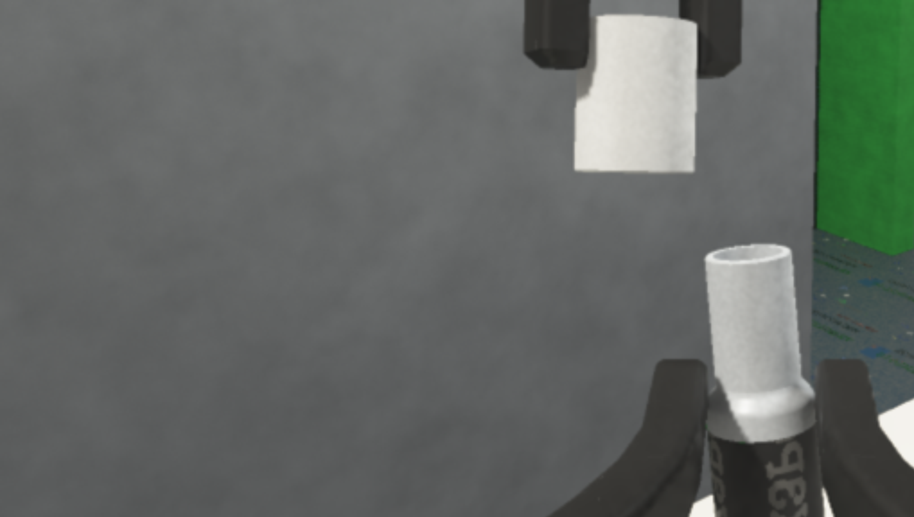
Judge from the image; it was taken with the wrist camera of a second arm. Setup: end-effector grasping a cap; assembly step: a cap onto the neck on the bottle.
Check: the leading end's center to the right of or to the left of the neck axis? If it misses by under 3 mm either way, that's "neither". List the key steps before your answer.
Leading end at x=634, y=172, neck at x=748, y=253
Gap along the axis ≈ 11.7 mm
Pushed straight on, it lands at x=641, y=253
Its miss has a component of 105.7 px to the left
Scale that way ≈ 7.13 px/mm
Offset = 105.7 / 7.13 = 14.8 mm
=> left
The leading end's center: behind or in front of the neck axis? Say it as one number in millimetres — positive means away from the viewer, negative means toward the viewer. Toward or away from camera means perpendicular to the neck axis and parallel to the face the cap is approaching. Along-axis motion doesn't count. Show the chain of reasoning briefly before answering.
Leading end at x=634, y=172, neck at x=748, y=253
Gap along the axis ≈ 11.7 mm
Pushed straight on, it lands at x=641, y=253
Its miss has a component of 10.0 px away from the viewer
Scale that way ≈ 1.31 px/mm
Offset = 10.0 / 1.31 = 7.6 mm
=> 7.6
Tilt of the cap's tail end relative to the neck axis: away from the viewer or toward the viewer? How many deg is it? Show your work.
If it were straight, the cap would be seen about 84° from end-on
It's seen about 90° from end-on
Its tail end leans 90 - 84 = 6° away from the viewer, so its leading end points toward the viewer
=> 6° away
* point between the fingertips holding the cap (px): x=635, y=72
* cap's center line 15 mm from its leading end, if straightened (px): x=625, y=67
